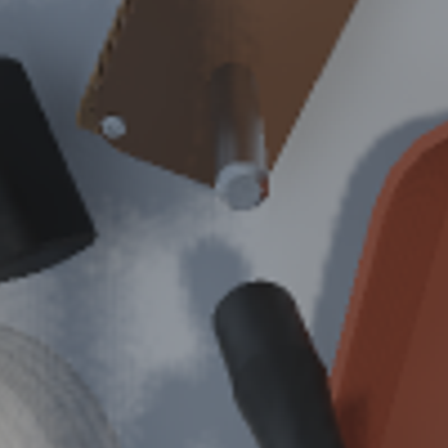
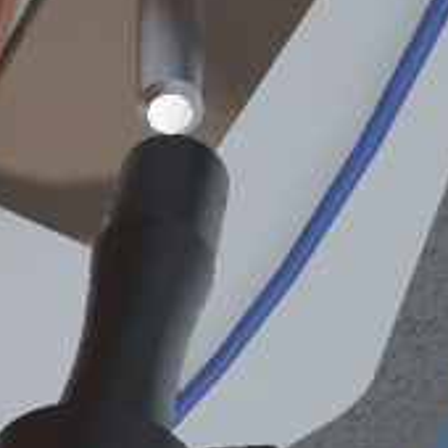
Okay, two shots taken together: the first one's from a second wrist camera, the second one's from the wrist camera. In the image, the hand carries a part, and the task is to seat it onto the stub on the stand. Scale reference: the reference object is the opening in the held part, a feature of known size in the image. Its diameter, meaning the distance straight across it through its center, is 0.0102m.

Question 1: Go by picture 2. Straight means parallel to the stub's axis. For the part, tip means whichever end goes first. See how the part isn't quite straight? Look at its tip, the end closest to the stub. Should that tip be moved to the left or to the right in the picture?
Left

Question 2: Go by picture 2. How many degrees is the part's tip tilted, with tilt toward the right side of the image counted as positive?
8°

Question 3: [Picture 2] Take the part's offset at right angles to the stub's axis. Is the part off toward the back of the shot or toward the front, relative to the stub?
Toward the front

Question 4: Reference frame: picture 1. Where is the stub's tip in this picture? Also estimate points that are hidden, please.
(243,191)

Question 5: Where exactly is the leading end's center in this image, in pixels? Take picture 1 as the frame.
(254,316)

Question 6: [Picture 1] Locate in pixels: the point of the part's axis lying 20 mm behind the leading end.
(281,389)

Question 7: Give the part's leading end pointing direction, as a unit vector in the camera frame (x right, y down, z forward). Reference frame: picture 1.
[-0.26, -0.59, 0.77]

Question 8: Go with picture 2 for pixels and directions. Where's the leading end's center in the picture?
(174,180)

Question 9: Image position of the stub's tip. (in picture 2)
(170,113)

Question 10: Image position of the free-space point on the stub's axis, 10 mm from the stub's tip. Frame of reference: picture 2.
(171,150)

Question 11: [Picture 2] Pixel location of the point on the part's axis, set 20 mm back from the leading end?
(151,272)

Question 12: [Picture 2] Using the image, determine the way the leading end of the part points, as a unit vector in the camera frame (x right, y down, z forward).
[0.19, -0.56, 0.81]

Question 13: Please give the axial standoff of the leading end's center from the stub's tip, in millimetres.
29 mm

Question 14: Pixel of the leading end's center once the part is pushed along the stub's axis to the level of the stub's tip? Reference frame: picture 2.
(171,70)

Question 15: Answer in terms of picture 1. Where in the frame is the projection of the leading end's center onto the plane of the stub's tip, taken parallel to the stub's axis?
(246,225)
